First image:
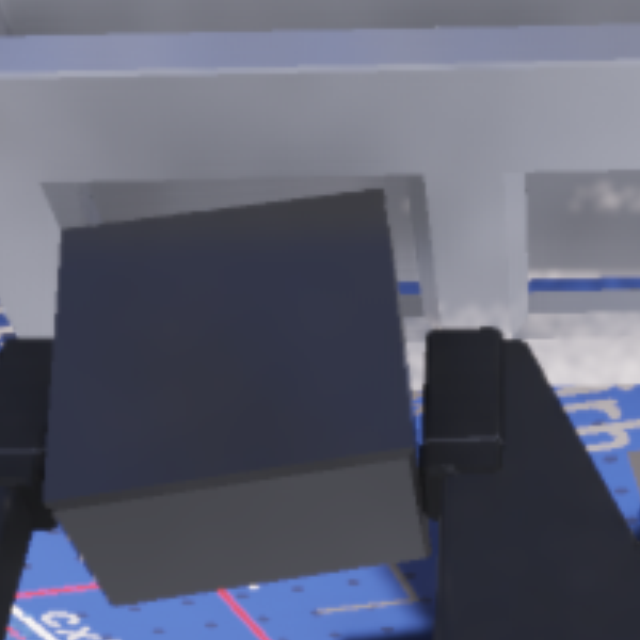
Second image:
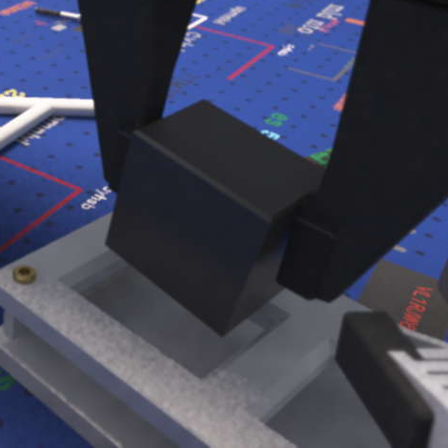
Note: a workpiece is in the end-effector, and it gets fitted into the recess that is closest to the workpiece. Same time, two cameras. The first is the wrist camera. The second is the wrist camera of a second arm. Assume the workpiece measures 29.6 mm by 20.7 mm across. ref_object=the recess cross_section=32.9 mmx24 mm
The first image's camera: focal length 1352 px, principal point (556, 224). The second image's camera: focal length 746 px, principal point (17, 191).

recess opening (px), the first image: (256, 268)
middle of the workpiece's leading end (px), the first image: (243, 268)
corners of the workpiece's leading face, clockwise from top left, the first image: (70, 227), (376, 188), (395, 304), (122, 342)
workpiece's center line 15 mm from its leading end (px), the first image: (248, 398)
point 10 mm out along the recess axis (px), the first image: (245, 347)
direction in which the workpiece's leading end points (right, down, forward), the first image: [-0.17, -0.78, 0.61]
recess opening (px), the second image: (171, 296)
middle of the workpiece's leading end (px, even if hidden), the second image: (192, 268)
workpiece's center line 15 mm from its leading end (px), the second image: (212, 212)
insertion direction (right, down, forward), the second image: [-0.04, 0.85, 0.53]
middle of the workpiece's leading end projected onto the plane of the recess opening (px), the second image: (189, 285)
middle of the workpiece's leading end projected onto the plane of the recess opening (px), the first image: (249, 234)
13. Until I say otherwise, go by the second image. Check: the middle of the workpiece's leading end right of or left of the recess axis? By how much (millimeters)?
3 mm right
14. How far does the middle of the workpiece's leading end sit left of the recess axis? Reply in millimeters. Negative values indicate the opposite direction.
-3
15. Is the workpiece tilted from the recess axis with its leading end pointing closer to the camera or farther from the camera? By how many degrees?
6 degrees farther
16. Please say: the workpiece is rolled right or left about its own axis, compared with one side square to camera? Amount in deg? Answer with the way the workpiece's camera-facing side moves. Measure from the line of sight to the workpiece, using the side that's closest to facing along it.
25 degrees left
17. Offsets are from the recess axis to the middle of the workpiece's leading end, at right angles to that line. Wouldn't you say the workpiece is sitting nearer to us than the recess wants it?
No
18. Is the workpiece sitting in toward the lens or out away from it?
out
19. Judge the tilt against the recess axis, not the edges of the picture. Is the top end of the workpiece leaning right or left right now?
Right
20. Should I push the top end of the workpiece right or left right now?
Left
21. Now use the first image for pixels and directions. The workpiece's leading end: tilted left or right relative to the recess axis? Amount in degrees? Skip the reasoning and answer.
8 degrees left
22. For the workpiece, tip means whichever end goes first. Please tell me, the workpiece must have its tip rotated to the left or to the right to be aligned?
To the right.
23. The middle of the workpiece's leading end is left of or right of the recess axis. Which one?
left
